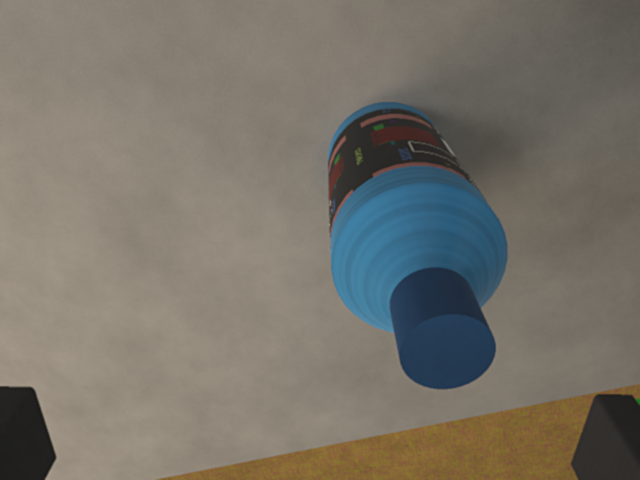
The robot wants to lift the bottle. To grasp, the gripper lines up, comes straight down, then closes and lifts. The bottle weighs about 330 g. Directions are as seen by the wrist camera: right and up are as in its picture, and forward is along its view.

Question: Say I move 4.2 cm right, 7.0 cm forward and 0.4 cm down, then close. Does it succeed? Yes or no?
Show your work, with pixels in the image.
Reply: Open fingertips: (279, 361) and (601, 366)
Their height above the table: 15.2 cm
Way in: clear.
The fingers overlap it by 1.8 cm from their tips.
They meet a corner or a slope.
That's too steep for friction to hold.
Answer: No
